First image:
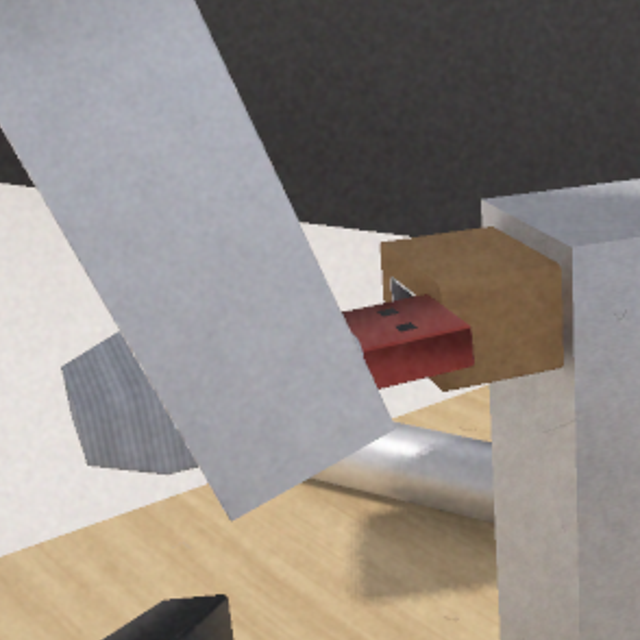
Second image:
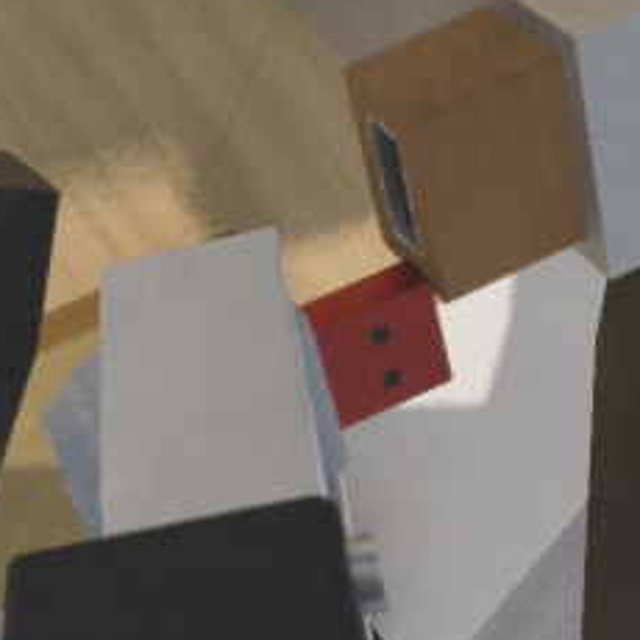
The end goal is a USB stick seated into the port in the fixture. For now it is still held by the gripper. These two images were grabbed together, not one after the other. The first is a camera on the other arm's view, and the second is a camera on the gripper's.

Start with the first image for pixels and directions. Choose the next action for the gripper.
Tilt the USB stick's tail end 3° up in the image, pivoting on its leading end. Shift the USB stick 2.3 mm up in the image and 13.6 mm away from the camera. Then push it straight in.
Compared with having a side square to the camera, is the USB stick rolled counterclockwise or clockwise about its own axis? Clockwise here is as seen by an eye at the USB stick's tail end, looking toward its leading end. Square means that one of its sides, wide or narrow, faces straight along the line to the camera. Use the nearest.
Clockwise
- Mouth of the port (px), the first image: (411, 313)
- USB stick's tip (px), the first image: (451, 328)
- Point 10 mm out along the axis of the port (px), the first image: (324, 328)
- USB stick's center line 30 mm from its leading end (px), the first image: (149, 397)
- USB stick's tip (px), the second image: (432, 319)
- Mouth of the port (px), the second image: (395, 186)
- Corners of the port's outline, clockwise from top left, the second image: (368, 115), (396, 139), (421, 255), (394, 229)
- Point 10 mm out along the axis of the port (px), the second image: (294, 232)
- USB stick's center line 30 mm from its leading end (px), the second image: (132, 451)
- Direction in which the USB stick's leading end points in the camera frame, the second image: [0.92, -0.39, 0.08]
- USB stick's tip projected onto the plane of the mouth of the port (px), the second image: (435, 317)
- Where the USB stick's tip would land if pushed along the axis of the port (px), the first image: (454, 328)
